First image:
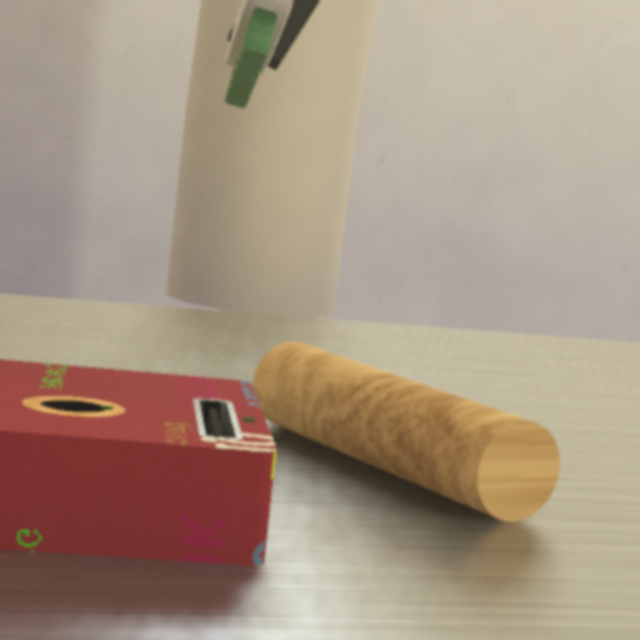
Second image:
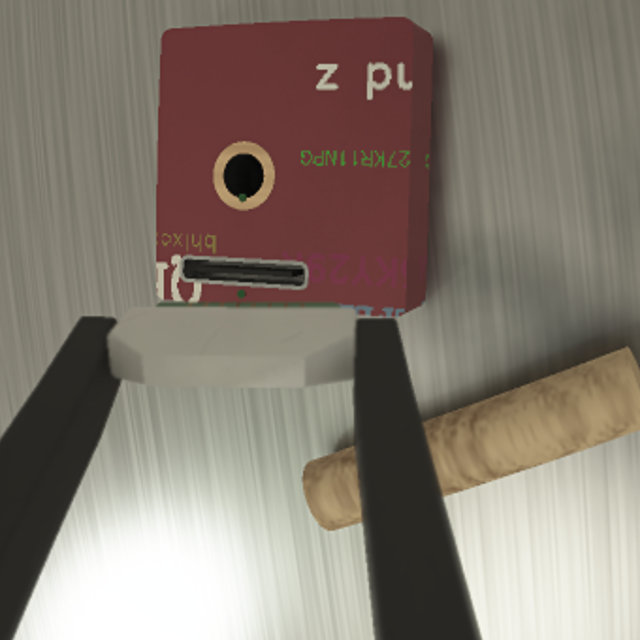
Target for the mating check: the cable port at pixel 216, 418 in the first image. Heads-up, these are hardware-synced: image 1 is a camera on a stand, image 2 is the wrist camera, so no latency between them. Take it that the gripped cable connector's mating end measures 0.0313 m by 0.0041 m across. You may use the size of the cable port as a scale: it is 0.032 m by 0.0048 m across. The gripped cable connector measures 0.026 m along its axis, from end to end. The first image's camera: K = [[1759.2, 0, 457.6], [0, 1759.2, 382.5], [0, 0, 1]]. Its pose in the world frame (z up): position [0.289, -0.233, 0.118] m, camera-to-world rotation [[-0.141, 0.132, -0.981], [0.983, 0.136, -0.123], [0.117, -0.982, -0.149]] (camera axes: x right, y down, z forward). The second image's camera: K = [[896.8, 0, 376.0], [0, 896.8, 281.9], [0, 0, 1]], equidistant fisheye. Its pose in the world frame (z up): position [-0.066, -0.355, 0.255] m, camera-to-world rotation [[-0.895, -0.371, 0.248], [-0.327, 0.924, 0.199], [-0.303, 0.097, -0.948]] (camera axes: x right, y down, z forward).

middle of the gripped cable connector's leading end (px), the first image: (244, 80)
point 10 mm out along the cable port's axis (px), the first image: (222, 357)
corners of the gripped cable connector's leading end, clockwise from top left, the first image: (243, 48), (267, 55), (245, 109), (223, 103)
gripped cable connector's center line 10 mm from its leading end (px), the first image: (258, 27)
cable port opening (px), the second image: (241, 272)
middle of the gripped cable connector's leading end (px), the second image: (247, 313)
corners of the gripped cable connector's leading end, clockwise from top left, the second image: (156, 301), (340, 302), (340, 325), (158, 324)
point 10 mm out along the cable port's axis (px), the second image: (222, 275)
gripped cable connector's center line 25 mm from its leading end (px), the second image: (224, 368)
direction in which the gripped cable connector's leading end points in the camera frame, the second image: [0.00, -0.28, 0.96]
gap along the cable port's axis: 54 mm
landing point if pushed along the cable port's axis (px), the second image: (353, 282)
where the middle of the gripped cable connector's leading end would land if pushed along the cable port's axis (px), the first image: (213, 389)
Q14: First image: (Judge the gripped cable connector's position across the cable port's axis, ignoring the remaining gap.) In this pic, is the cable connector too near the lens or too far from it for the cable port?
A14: Too far
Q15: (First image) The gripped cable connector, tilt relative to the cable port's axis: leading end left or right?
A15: left
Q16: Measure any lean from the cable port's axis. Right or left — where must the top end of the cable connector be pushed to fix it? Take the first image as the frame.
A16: It must be pushed to the left.
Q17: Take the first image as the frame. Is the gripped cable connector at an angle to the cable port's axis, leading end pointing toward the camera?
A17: yes
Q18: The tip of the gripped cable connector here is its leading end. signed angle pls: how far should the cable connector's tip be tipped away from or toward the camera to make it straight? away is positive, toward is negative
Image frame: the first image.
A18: +18.5°
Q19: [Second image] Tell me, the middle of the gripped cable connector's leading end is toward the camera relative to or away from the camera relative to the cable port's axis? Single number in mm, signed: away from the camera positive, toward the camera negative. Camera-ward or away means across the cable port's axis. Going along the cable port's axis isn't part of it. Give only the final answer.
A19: -27
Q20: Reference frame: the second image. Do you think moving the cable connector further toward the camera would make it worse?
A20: Yes
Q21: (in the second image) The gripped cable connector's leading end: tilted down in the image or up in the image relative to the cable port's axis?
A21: up
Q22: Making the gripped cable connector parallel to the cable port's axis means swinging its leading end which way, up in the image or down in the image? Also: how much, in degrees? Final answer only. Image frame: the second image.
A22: down, 14.4°
